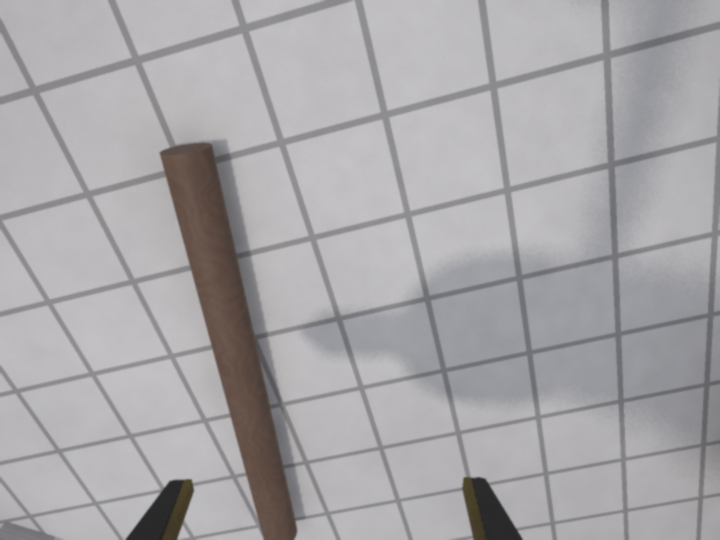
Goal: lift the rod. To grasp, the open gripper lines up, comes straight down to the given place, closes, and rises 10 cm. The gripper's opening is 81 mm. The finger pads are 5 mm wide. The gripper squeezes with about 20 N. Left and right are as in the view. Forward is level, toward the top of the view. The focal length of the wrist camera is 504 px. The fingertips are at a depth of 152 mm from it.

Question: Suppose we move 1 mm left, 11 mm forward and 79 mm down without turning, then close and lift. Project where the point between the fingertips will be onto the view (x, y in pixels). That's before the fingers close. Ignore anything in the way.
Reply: (334, 316)

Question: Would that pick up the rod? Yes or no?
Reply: No
